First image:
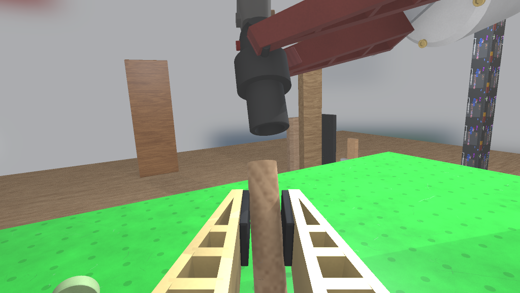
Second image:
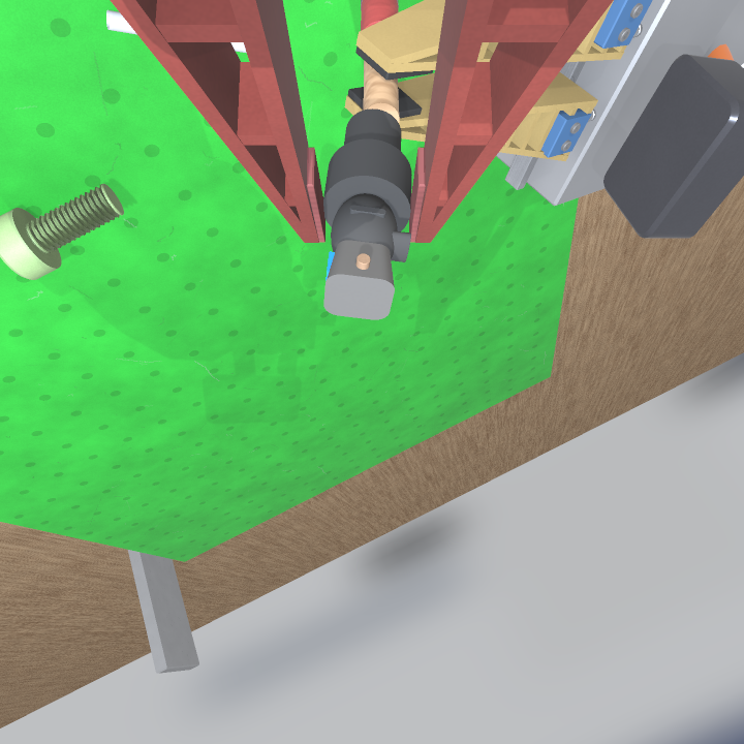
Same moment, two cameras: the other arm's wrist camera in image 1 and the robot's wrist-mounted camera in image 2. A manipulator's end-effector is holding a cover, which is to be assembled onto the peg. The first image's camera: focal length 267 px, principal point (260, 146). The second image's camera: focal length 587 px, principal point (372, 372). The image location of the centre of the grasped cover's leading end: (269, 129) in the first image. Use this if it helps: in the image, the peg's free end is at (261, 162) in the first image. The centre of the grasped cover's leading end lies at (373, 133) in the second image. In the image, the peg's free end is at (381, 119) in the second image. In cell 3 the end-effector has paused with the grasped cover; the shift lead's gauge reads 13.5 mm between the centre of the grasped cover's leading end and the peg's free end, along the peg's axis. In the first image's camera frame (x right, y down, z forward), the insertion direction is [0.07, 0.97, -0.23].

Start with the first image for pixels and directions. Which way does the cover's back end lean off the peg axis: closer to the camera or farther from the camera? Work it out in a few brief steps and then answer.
Leading end at (269, 129)
50 mm back along its center line: (255, 24)
If it were straight, that would be at (261, 19)
The difference has a component of 3.8 px farther from the camera
At about 1.54 px/mm, that's 3.8 / 1.54 = 2.5 mm
Its back end leans asin(2.5 / 50) = 3° that way, so its leading end points closer to the camera
Final answer: Farther
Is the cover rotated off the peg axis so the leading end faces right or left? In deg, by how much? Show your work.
Leading end at (269, 129)
50 mm back along its center line: (255, 24)
If it were straight, that would be at (261, 19)
The difference has a component of 5.8 px left
At about 2.27 px/mm, that's 5.8 / 2.27 = 2.6 mm
Its back end leans asin(2.6 / 50) = 3° that way, so its leading end points right
Final answer: 3° right
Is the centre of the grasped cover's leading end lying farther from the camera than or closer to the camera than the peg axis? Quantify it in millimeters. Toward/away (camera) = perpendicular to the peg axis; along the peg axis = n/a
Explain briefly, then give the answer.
The first image: leading end at (269, 129), peg at (261, 162)
The second image: leading end at (373, 133), peg at (381, 119)
Let g be the gap along the axis, d the offset away from the first image's camera, and s the offset to the right in the first image
s ≈ 3.9 mm
In the first image it looks 12.8 mm out along the axis: 0.99 g - 0.17 d = 12.8
In the second image it looks -2.2 mm across the axis (right is positive): -0.96 d + 0.27 s = -2.2
Solving: g = 13.5 mm, d = 3.4 mm
Final answer: 3.4 mm farther
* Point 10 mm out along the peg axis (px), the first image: (259, 136)
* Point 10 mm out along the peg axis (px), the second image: (381, 140)
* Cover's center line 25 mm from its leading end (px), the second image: (368, 194)
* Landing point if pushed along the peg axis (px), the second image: (373, 105)
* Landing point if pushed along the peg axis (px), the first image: (272, 163)
